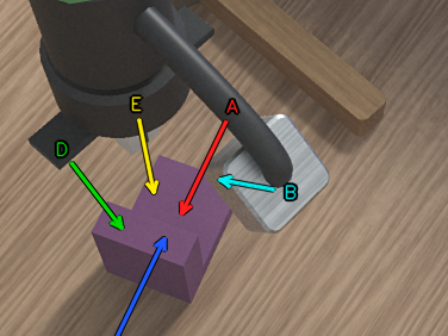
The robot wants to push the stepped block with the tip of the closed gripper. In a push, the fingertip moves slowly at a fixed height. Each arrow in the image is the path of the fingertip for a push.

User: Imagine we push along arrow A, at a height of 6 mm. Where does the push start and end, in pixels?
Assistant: From (225, 121) to (182, 213)

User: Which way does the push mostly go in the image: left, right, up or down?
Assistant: down

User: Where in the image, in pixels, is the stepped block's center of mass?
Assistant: (162, 238)

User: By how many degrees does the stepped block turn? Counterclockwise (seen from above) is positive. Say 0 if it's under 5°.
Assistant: 0
